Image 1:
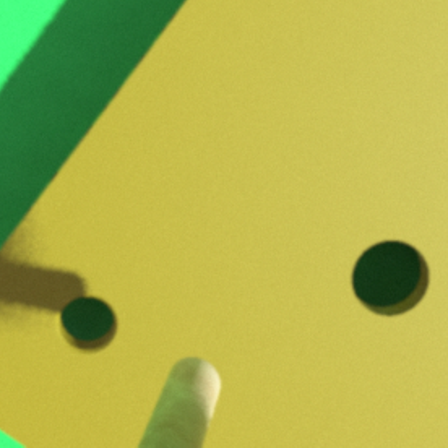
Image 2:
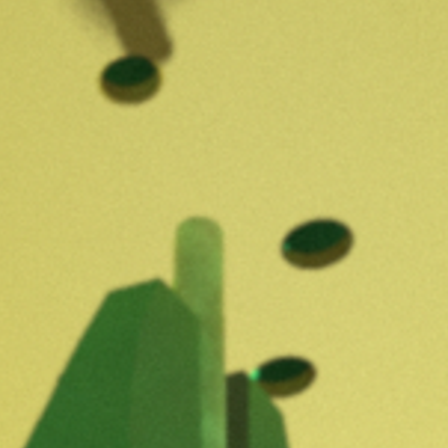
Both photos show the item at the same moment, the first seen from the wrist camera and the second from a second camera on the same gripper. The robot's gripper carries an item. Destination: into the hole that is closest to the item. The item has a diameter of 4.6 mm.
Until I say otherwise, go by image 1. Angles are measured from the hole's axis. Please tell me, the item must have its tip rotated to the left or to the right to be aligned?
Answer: To the left.

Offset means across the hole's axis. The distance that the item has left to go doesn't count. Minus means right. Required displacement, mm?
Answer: 9.7 mm
